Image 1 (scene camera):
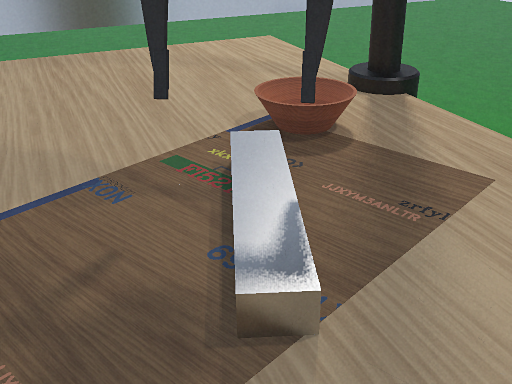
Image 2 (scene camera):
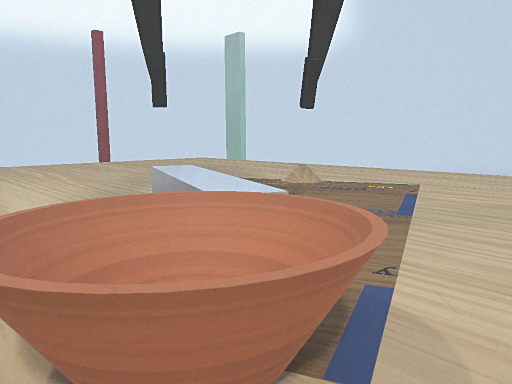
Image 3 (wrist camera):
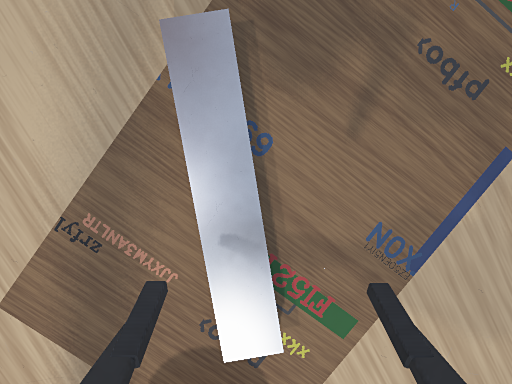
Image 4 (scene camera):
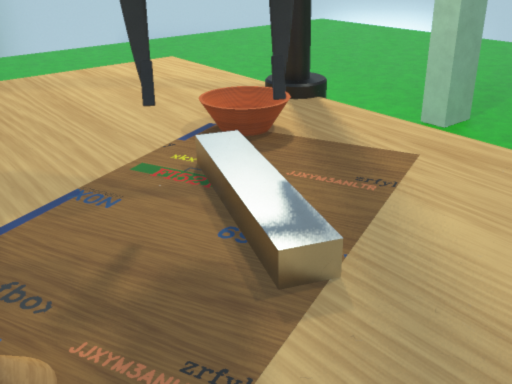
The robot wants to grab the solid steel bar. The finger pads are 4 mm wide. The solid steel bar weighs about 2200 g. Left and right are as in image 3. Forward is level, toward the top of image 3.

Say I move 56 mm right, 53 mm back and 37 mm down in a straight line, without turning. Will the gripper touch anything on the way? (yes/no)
no
